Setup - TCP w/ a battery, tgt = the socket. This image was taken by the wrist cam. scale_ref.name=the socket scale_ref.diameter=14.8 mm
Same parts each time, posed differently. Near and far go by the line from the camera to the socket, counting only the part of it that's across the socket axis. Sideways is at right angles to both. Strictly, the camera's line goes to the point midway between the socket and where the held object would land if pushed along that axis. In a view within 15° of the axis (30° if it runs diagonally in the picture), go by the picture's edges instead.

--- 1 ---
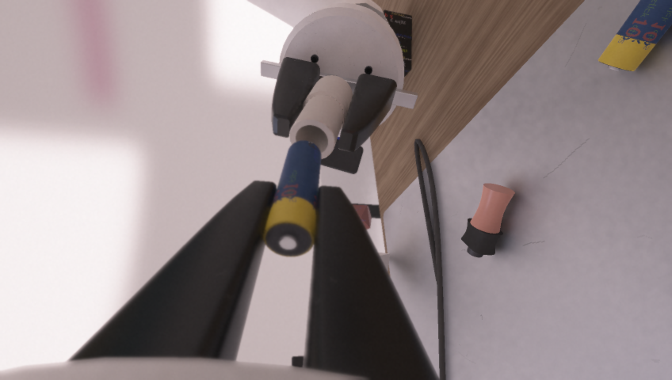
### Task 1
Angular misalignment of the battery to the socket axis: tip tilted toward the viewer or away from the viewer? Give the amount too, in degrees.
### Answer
away, 7°
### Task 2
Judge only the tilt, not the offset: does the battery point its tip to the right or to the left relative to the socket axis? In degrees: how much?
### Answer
left, 7°
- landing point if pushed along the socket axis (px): (310, 143)

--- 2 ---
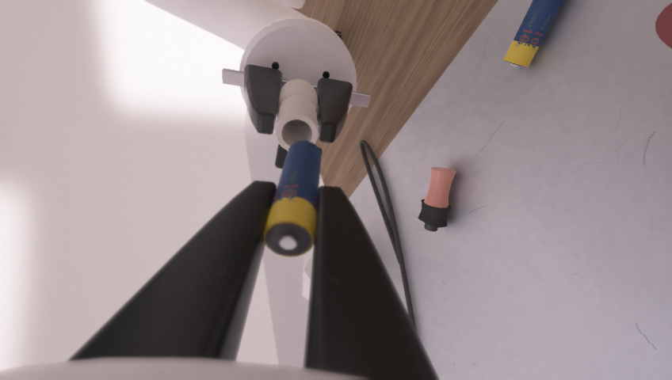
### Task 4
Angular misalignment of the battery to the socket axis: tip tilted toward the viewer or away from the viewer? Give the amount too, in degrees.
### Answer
0°
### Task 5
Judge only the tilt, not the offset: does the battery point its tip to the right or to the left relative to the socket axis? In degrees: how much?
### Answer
right, 5°
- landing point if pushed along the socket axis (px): (304, 132)

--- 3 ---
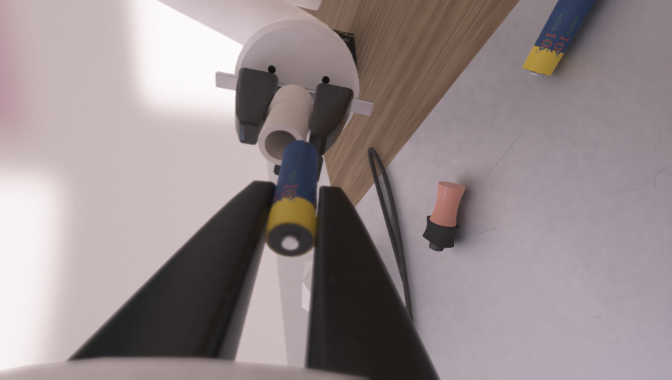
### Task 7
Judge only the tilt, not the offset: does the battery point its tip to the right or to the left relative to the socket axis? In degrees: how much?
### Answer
left, 1°
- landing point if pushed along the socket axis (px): (302, 146)

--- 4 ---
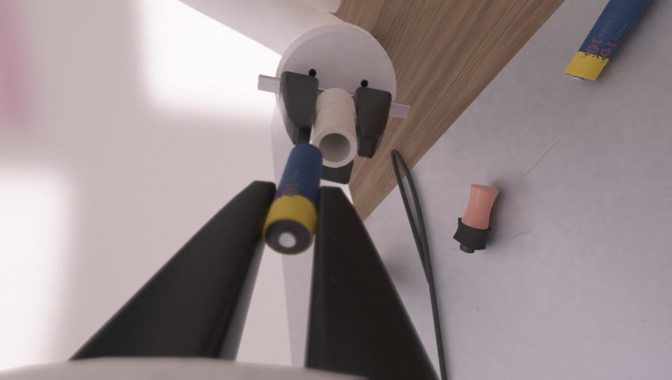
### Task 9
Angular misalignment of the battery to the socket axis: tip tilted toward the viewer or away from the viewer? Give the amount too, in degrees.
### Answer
away, 3°
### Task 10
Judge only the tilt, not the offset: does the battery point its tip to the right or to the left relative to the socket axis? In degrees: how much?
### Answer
right, 1°
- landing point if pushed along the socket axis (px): (308, 146)

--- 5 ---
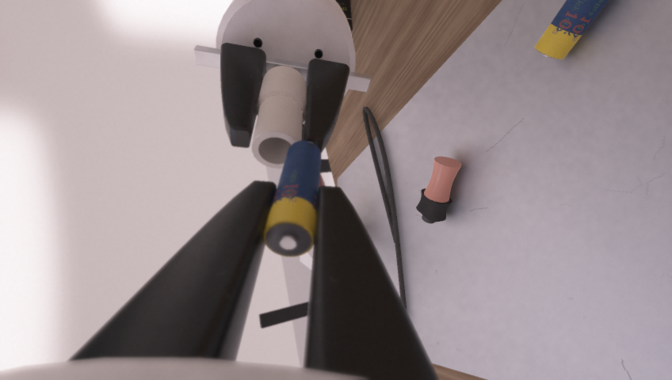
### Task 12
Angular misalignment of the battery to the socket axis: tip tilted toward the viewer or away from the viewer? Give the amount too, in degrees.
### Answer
away, 12°
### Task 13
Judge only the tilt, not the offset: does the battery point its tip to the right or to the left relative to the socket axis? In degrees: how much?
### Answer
right, 5°
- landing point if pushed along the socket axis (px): (304, 151)

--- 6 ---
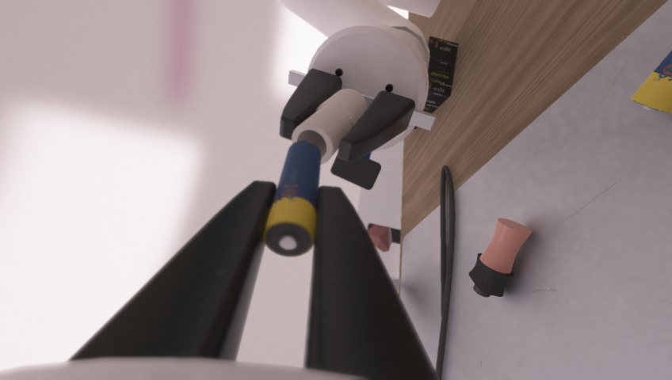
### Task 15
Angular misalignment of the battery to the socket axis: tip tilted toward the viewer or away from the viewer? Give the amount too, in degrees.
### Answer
away, 14°
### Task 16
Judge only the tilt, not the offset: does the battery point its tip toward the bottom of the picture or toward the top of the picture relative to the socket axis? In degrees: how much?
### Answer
up, 16°
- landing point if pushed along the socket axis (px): (316, 143)

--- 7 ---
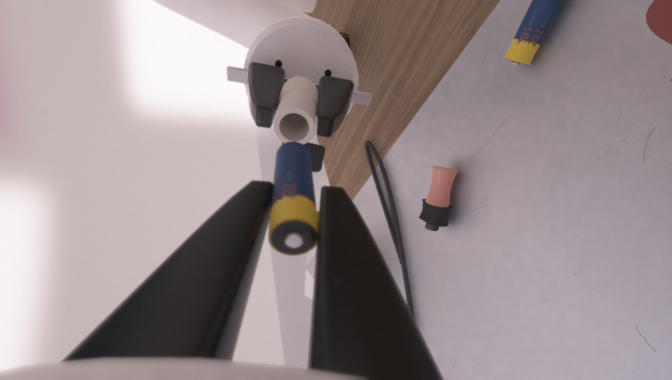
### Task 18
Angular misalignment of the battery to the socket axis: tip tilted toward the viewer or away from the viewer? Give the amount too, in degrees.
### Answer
away, 2°
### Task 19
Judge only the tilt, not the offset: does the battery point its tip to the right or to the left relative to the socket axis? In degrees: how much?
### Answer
left, 4°
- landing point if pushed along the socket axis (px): (297, 129)

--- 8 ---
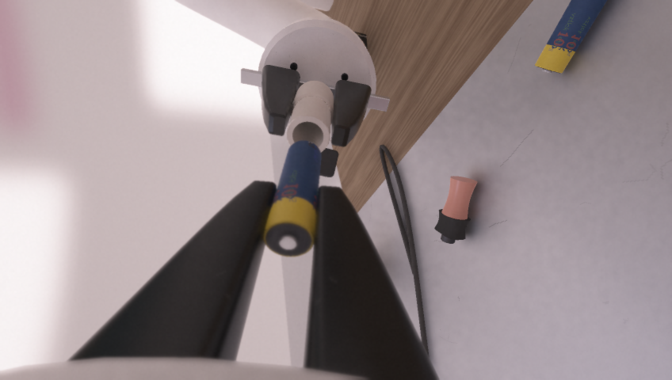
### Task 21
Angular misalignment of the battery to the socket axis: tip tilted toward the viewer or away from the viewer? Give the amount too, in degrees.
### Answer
0°
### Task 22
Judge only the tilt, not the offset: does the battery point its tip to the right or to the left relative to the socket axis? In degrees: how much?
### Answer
0°
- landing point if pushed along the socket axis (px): (308, 136)
